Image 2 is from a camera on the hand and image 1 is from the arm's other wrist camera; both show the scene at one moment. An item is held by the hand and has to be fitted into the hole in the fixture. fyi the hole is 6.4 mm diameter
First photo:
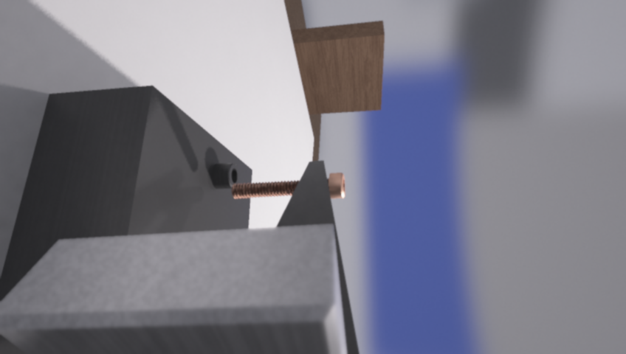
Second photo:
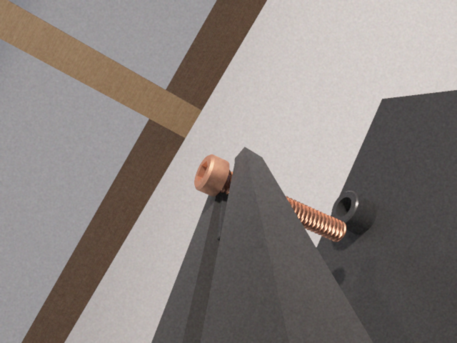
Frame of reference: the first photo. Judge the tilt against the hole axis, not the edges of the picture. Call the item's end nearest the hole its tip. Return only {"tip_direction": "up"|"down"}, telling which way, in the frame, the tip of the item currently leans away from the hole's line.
{"tip_direction": "down"}
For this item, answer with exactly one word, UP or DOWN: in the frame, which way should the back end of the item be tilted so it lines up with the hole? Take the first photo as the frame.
DOWN
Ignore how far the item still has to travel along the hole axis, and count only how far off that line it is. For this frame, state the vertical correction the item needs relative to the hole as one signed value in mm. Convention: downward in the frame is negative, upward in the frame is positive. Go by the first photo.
+6.2 mm
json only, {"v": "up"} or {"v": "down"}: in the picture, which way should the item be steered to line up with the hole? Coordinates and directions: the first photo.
{"v": "up"}
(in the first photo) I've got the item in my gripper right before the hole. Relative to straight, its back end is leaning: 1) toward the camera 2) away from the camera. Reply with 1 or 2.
1
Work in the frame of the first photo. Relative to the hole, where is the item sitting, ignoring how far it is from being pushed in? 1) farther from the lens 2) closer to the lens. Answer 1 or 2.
2
